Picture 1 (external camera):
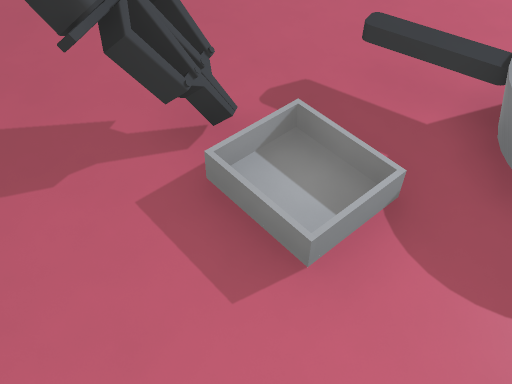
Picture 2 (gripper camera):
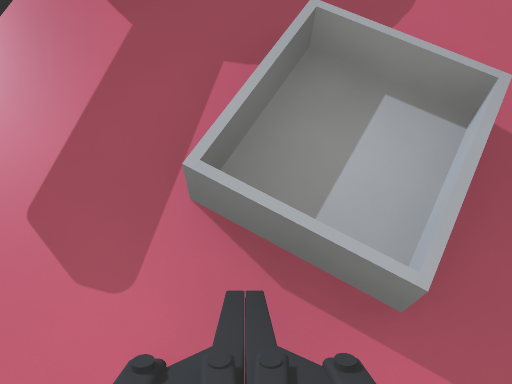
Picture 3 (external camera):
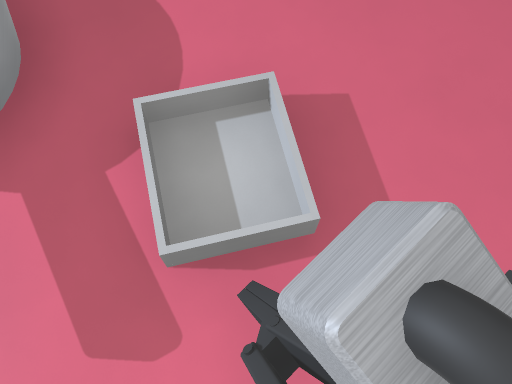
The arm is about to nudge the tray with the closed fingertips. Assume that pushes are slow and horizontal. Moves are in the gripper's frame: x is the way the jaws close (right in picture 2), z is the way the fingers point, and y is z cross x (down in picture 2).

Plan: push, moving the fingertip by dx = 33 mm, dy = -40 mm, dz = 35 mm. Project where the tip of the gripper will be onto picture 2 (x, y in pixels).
[339, 167]

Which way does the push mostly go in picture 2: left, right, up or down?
up

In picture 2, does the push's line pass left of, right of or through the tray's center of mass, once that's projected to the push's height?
Through it

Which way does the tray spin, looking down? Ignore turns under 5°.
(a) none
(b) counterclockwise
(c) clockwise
a

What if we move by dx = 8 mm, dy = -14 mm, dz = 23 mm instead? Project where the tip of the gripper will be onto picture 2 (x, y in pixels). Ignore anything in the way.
[269, 248]

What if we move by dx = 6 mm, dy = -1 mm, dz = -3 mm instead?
[266, 324]

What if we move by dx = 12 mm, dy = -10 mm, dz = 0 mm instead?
[285, 291]
